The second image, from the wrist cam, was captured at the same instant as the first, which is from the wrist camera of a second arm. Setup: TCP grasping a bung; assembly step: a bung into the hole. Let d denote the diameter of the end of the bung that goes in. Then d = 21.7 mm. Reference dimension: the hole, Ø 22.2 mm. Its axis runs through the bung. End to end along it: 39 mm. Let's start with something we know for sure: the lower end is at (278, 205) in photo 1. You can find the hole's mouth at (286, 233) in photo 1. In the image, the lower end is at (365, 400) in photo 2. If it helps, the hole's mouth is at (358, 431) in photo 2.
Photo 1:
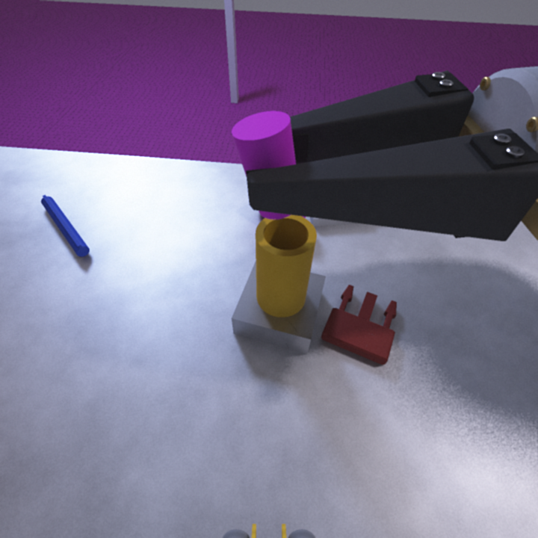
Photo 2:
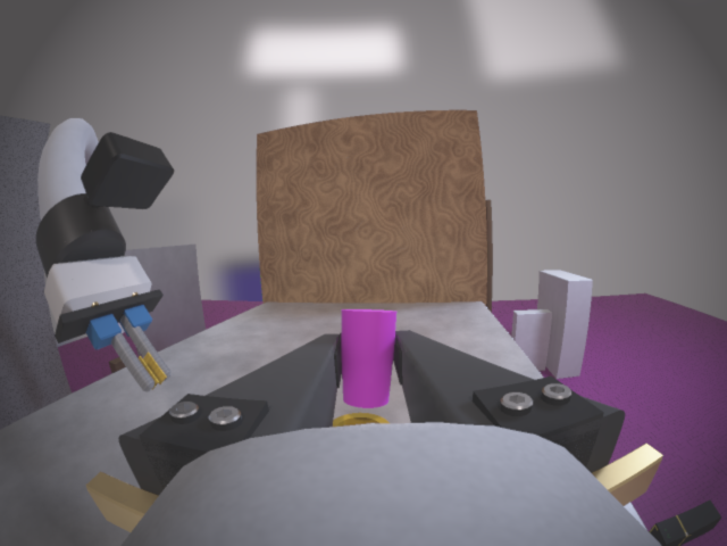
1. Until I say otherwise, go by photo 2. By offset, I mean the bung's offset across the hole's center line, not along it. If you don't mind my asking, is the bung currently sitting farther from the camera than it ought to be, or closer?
farther

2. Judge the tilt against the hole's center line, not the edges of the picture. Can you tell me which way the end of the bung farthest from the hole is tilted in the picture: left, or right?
Right

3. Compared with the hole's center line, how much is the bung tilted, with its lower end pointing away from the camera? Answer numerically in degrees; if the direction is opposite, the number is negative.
-12

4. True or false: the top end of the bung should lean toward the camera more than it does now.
True

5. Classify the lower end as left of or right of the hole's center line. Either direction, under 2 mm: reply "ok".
Right

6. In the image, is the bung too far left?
No
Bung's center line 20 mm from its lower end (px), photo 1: (270, 167)
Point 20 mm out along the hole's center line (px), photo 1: (288, 201)
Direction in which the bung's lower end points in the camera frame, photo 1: [0.20, 0.67, 0.72]
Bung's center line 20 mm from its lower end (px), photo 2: (367, 355)
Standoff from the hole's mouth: 14.2 mm
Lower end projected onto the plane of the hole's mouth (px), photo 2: (367, 426)
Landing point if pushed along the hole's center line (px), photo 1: (277, 228)
